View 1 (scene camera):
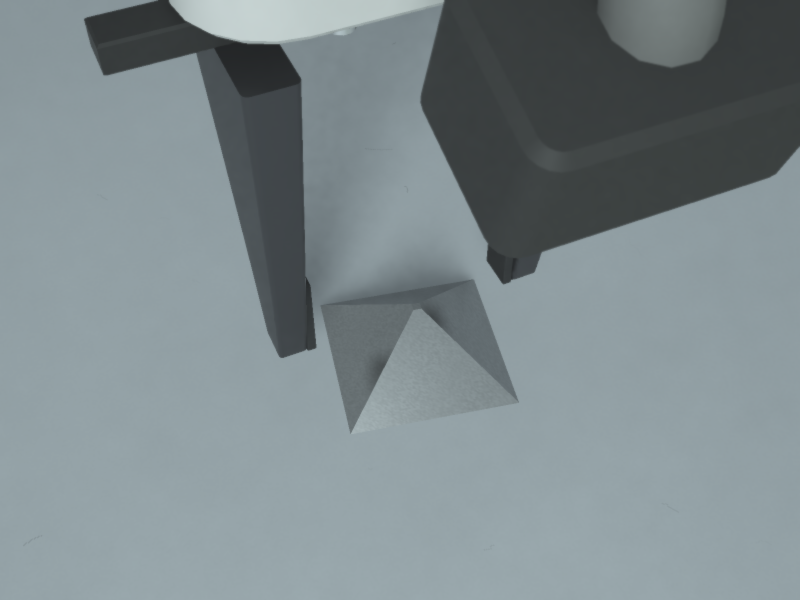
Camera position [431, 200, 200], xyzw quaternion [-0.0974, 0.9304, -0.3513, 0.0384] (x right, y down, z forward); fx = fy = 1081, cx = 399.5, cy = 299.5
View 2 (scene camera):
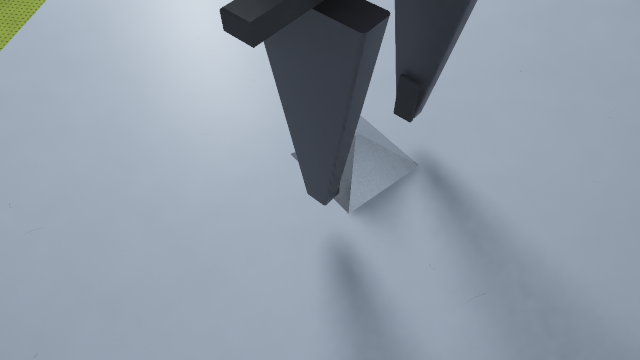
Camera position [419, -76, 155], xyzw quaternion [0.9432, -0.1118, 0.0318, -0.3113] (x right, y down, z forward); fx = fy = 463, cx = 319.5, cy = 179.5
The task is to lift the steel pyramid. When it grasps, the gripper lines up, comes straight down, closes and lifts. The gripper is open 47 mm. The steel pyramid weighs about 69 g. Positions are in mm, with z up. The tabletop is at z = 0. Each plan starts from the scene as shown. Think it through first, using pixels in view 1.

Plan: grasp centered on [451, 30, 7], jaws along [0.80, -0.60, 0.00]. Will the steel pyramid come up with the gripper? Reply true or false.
Open fingertips: [401, 248] and [537, 360]
Their height above the table: 7 mm
Way in: clear.
The fingers overlap it by 3 mm from their tips.
They meet a corner or a slope.
That's too steep for friction to hold.
Answer: false

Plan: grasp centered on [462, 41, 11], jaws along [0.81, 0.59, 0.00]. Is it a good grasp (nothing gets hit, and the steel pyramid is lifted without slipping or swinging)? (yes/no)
Open fingertips: [317, 350] and [504, 286]
Their height above the table: 11 mm
Way in: clear.
The fingers overlap it by 5 mm from their tips.
They meet a corner or a slope.
That's too steep for friction to hold.
Answer: no
